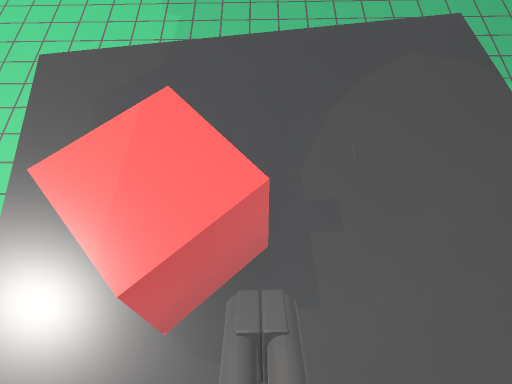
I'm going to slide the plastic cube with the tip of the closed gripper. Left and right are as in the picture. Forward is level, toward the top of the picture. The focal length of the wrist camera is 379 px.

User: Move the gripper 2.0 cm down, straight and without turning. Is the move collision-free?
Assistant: Yes.
